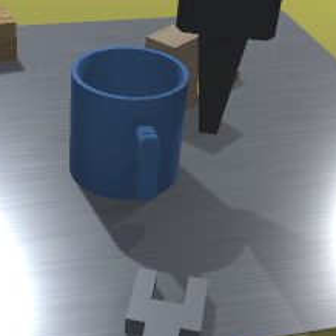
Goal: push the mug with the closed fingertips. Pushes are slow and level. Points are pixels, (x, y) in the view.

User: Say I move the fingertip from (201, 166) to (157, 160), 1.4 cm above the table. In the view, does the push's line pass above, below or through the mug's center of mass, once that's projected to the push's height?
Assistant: Through it

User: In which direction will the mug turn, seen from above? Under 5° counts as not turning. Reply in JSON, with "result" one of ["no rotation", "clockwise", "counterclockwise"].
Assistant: {"result": "no rotation"}
